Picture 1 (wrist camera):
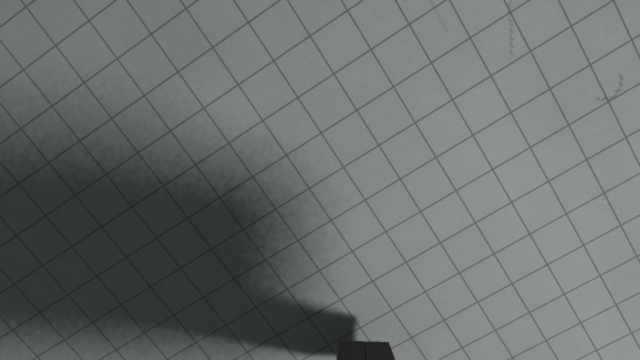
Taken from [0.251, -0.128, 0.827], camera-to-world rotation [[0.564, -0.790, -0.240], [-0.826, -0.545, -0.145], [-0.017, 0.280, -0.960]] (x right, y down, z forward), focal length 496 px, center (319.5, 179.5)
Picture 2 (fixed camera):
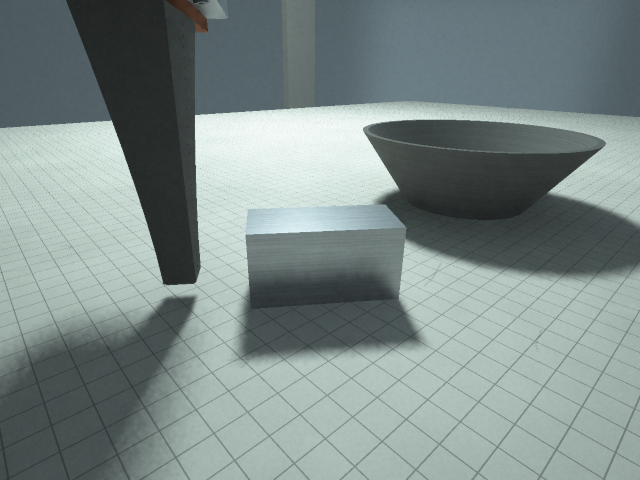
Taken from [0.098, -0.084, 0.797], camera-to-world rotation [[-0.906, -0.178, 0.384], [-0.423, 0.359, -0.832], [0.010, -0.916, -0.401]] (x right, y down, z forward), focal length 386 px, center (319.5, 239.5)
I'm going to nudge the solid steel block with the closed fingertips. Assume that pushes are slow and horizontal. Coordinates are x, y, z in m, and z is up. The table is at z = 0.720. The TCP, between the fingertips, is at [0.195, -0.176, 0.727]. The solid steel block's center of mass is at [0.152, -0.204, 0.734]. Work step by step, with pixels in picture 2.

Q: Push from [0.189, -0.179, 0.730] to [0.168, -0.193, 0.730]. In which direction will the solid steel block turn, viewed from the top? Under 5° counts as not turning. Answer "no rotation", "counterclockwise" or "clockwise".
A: Center of mass: [322, 253]
Path: [201, 270] to [272, 266]
The line of the push goes through the center of mass.
That leaves almost no lever to turn it.
Answer: no rotation
